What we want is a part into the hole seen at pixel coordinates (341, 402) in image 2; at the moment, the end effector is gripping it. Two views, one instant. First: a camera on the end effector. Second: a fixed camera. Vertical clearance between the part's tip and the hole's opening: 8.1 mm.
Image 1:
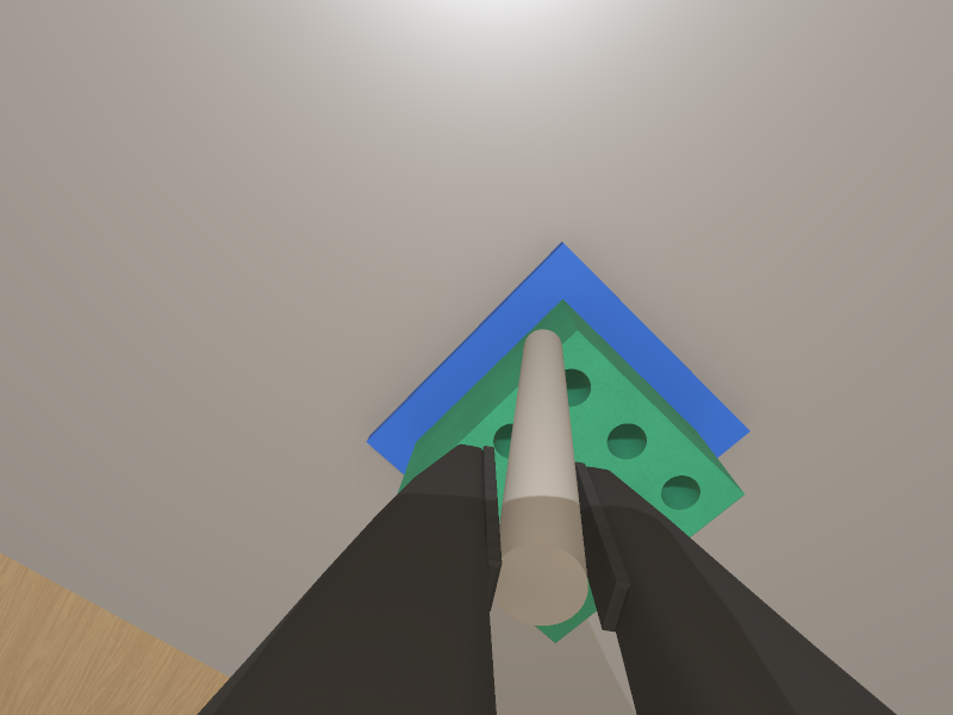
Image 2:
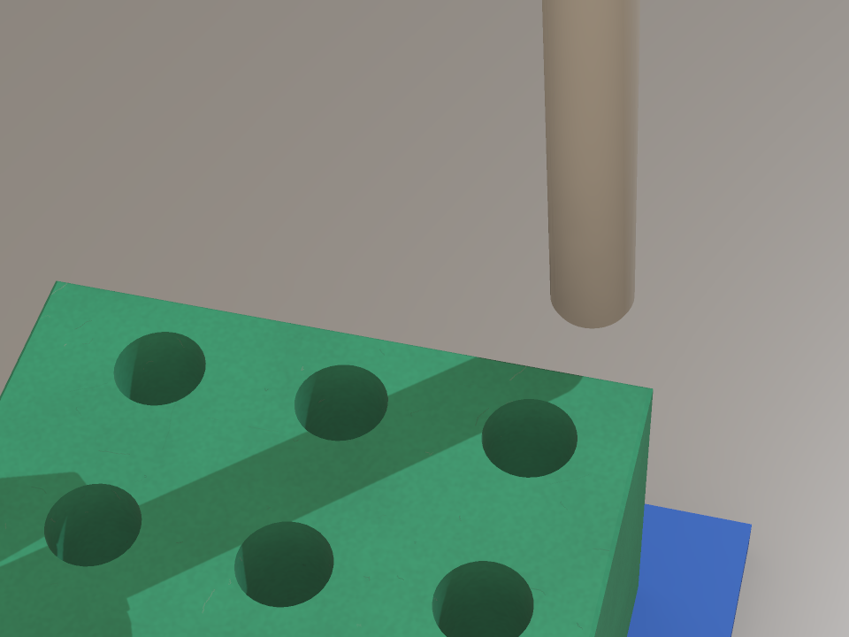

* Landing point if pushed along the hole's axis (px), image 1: [541, 339]
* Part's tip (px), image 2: [592, 300]
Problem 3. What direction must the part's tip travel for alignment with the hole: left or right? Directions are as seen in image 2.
Left
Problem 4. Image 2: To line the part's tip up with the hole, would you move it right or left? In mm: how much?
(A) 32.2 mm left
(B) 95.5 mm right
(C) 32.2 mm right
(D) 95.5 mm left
A
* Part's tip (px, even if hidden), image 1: [542, 347]
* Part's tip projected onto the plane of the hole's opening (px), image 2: [591, 339]
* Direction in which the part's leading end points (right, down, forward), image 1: [0.11, -0.27, 0.96]
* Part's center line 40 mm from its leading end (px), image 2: [591, 57]
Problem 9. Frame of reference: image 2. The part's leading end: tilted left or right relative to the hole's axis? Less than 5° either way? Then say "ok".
ok
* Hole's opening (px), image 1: [512, 441]
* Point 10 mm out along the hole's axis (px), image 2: [334, 354]
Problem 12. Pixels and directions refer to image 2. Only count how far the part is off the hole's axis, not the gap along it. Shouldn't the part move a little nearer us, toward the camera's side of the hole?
Yes
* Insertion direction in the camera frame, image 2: [0.05, 0.62, 0.78]
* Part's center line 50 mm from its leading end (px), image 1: [542, 412]
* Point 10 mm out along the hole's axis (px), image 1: [513, 455]
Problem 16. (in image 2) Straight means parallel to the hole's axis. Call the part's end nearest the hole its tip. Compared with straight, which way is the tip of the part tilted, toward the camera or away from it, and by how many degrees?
Toward the camera, 3.3°
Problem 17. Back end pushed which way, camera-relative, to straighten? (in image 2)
Toward the camera.
